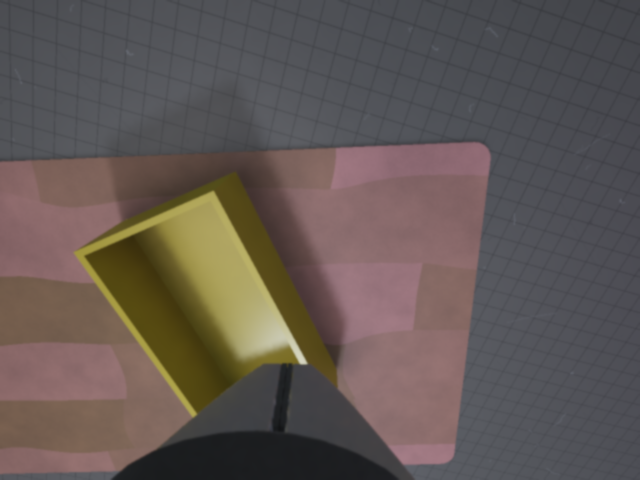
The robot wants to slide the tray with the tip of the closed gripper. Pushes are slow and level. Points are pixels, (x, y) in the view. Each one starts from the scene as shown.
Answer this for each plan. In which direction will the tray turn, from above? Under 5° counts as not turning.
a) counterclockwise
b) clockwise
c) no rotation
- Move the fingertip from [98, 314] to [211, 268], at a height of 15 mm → b
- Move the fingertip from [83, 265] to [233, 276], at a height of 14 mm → b
